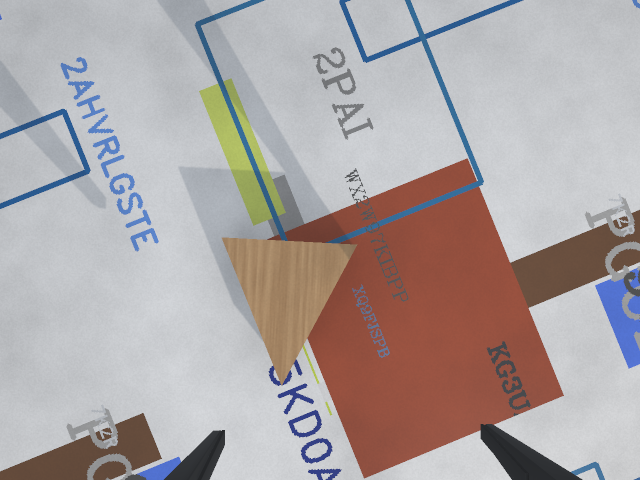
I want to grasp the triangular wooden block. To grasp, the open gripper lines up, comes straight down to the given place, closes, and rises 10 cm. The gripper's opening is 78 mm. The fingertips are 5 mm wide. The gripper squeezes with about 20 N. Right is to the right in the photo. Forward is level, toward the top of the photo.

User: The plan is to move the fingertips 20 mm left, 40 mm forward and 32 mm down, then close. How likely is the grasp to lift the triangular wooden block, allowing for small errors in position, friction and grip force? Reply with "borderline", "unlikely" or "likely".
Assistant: borderline

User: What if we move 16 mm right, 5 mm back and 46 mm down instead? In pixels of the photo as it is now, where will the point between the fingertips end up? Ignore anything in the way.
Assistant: (380, 395)
